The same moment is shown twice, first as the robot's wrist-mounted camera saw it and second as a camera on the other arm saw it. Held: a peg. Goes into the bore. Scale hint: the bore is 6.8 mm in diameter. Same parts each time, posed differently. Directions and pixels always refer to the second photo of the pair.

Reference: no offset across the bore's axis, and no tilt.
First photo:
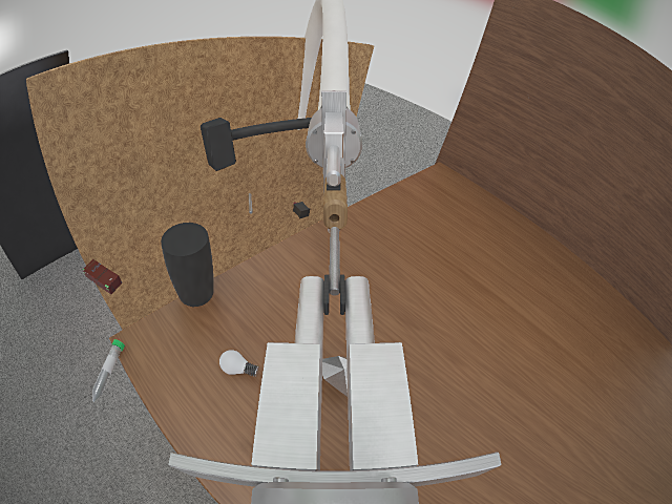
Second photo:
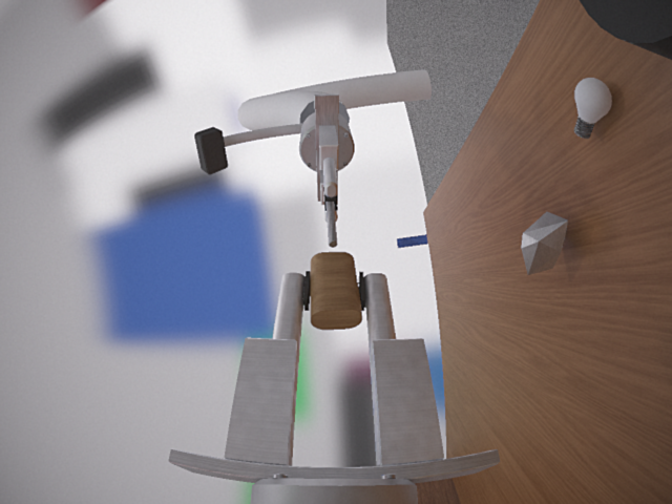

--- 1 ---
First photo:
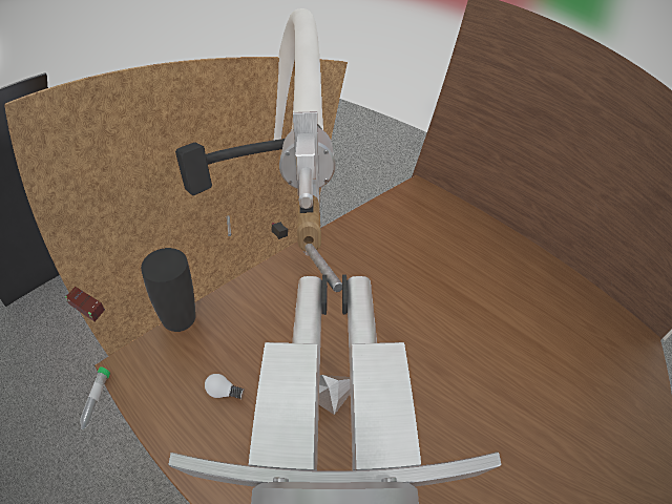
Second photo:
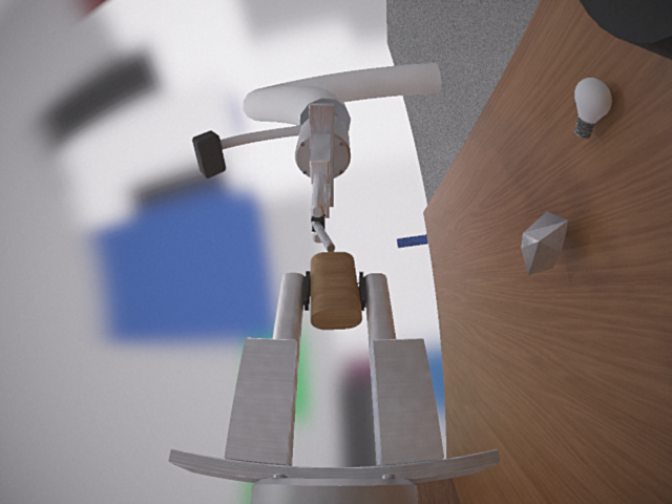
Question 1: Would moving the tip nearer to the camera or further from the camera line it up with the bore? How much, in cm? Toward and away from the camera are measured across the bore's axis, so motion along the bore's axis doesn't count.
0.00 cm
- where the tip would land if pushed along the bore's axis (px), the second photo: (331, 259)

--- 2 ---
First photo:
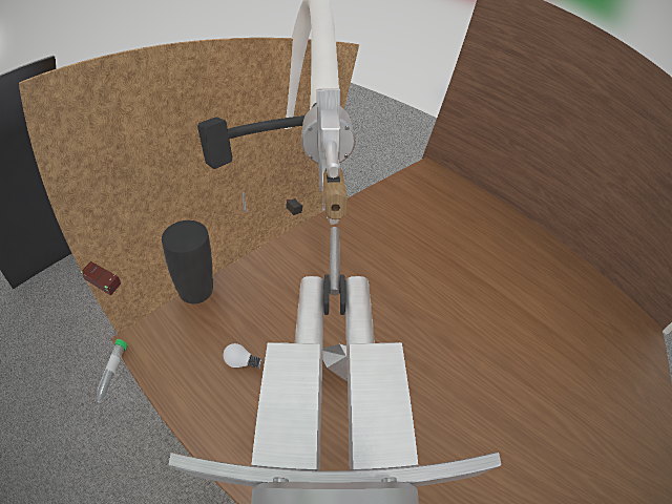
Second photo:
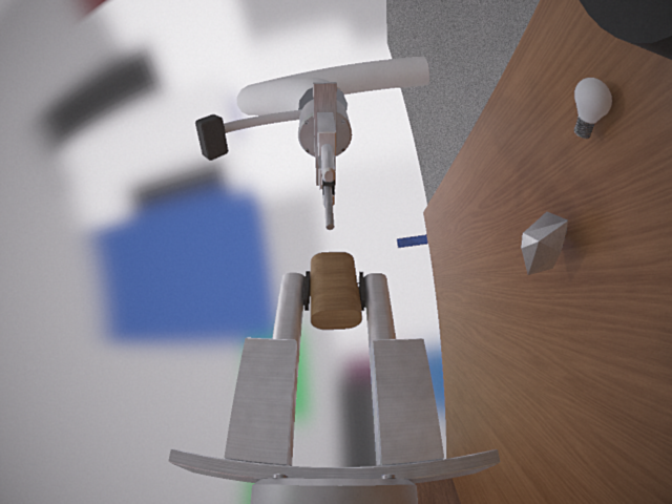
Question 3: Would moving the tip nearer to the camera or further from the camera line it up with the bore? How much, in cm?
further, 0.23 cm
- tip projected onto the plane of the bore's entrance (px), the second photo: (332, 256)
